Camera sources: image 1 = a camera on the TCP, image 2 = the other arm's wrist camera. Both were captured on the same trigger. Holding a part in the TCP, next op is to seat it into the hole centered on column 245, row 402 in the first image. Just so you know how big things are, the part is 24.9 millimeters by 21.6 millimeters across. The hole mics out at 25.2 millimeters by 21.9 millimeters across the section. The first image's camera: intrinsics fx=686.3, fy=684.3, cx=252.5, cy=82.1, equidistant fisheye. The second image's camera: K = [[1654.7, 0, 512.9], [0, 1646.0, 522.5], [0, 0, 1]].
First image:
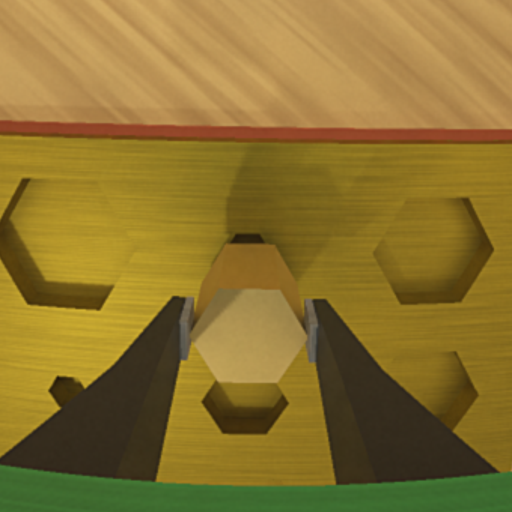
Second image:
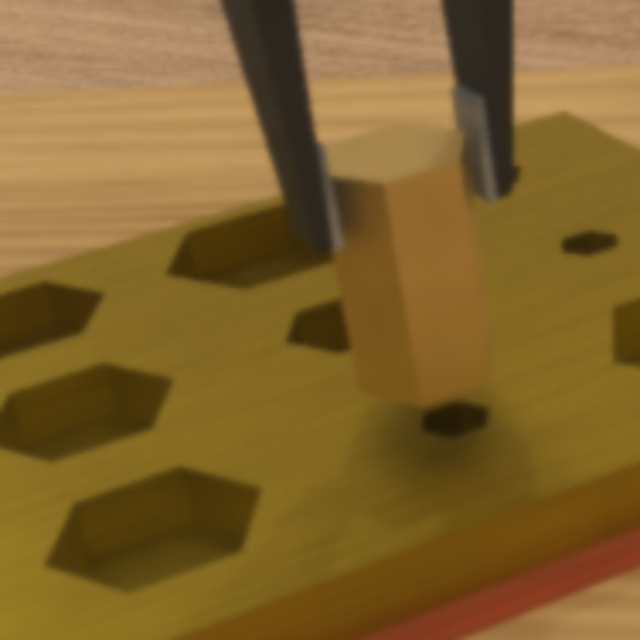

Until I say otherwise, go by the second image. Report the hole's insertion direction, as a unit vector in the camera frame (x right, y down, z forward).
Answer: [0.12, 0.83, 0.55]
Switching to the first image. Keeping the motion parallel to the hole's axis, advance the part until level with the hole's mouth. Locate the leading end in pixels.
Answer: (249, 276)
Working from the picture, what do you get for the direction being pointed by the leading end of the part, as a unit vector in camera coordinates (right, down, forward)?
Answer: [0.00, -0.01, 1.00]
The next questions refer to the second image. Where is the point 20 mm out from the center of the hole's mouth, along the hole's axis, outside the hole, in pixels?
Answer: (329, 222)
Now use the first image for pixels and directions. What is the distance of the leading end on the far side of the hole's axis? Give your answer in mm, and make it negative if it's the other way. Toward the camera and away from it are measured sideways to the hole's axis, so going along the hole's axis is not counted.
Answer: -39.2
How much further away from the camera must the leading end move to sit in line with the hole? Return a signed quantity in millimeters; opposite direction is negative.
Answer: +39.2
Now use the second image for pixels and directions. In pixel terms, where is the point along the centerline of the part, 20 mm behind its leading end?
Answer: (410, 258)
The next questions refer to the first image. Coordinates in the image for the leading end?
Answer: (249, 283)
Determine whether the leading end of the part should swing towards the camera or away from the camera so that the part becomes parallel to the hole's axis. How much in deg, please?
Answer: 0°
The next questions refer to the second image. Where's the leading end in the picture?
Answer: (428, 369)
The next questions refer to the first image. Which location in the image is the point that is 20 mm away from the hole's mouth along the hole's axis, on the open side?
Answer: (244, 437)
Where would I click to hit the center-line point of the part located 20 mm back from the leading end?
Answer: (249, 308)
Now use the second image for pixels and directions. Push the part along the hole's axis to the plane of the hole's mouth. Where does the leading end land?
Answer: (434, 404)
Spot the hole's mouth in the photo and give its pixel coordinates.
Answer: (348, 322)
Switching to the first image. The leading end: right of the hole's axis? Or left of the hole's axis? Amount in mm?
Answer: 0.5 mm right
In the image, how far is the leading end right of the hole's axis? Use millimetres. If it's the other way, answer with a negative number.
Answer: +0.5
